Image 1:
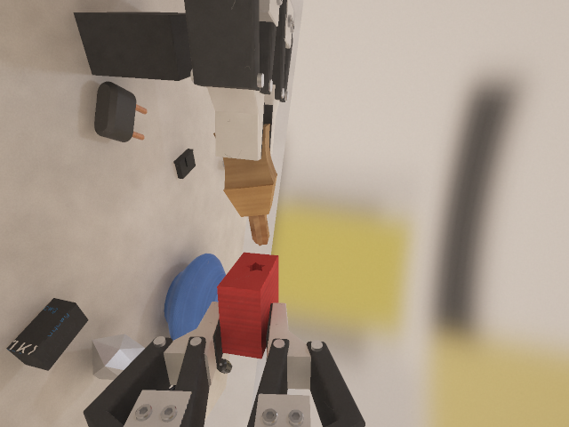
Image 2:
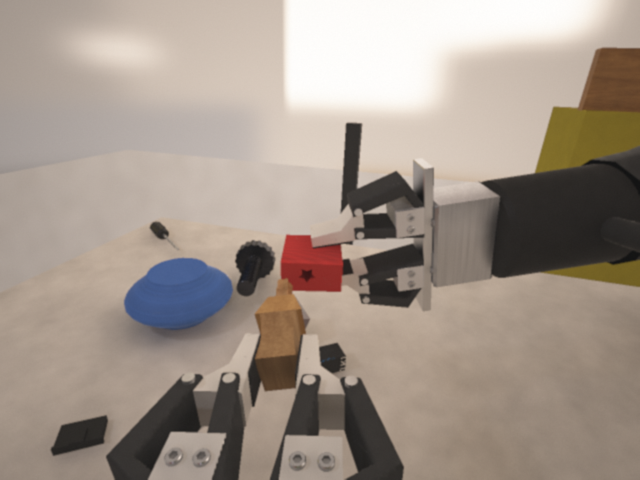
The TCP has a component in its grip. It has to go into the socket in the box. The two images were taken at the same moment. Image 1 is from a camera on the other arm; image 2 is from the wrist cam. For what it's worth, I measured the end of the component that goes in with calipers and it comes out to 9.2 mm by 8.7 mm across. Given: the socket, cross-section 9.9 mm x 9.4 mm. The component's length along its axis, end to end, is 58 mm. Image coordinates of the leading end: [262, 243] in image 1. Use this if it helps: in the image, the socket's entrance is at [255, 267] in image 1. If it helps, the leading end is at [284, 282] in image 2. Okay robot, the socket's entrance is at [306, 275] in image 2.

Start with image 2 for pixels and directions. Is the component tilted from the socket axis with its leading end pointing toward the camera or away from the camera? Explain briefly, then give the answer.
If it were straight, the component would be seen about 35° from end-on
It's seen about 42° from end-on
Its rear end leans 42 - 35 = 7° away from the camera, so its leading end points toward the camera
Answer: Toward
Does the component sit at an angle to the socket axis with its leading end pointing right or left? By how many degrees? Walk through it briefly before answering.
Leading end at [284, 282]
50 mm back along its center line: [280, 358]
If it were straight, that would be at [272, 348]
The difference has a component of 8.8 px right
At about 2.31 px/mm, that's 8.8 / 2.31 = 3.8 mm
Its rear end leans asin(3.8 / 50) = 4° that way, so its leading end points left
Answer: Left, 4°
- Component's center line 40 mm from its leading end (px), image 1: [249, 166]
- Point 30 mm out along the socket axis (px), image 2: [304, 308]
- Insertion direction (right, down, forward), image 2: [0.01, -0.46, 0.89]
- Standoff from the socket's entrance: 7.4 mm
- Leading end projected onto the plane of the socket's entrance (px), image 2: [285, 274]
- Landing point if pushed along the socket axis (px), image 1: [262, 256]
